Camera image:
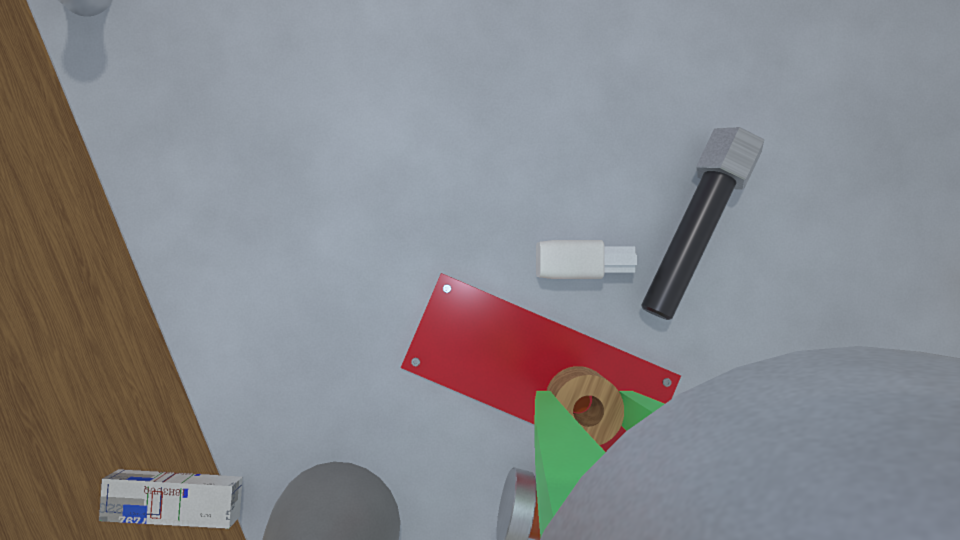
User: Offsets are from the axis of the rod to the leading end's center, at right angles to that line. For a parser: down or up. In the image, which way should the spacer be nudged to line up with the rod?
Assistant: down
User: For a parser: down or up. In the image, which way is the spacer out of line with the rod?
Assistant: up
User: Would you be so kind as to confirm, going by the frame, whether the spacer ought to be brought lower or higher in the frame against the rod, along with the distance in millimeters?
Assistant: Lower, 0.7 mm
